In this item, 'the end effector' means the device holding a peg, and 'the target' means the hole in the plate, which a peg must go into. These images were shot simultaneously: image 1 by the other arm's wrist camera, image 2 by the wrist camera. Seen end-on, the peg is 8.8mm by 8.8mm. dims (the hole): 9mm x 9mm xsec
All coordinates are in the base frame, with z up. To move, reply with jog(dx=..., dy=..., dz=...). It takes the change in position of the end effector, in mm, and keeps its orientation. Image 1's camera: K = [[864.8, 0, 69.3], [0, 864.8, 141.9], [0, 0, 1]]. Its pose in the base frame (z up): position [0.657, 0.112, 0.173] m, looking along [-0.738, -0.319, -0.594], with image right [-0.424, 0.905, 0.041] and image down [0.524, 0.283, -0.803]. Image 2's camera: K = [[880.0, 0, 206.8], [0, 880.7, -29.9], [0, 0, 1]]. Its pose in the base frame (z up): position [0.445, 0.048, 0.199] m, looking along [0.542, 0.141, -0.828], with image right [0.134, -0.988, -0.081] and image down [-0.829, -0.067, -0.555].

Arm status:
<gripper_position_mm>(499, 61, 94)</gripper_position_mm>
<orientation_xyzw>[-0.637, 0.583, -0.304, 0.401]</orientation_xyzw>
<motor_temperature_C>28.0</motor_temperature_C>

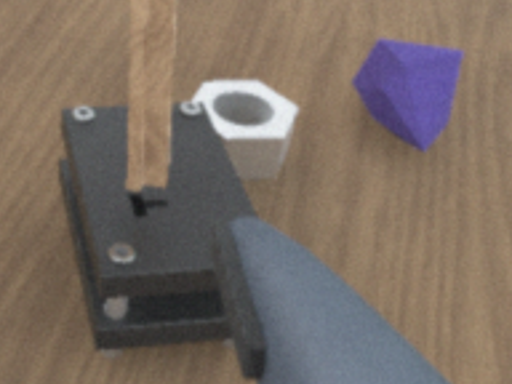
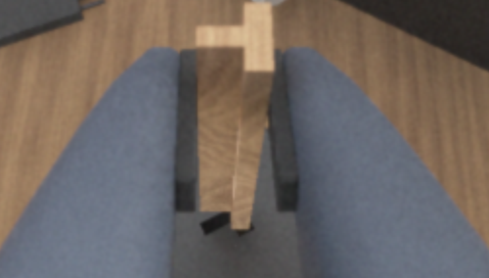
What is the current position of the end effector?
(499, 61, 94)
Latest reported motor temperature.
28.0 C
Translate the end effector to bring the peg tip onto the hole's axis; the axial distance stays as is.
jog(dx=0, dy=1, dz=0)
